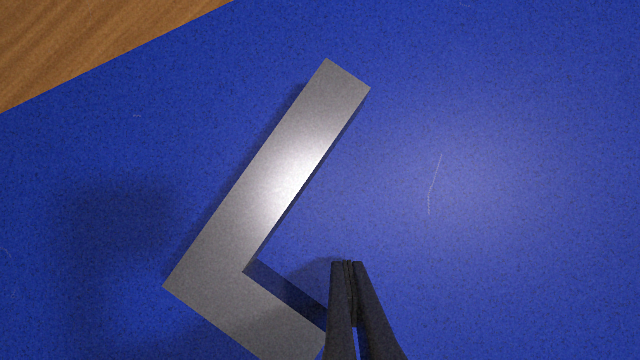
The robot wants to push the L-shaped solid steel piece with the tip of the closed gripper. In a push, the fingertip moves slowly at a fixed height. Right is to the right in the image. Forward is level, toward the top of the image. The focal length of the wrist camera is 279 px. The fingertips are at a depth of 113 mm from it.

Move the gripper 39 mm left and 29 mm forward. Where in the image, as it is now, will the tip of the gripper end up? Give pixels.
[251, 200]

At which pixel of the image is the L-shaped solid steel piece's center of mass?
[274, 220]

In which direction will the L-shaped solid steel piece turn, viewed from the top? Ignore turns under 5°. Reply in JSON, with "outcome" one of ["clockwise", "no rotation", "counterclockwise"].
{"outcome": "no rotation"}
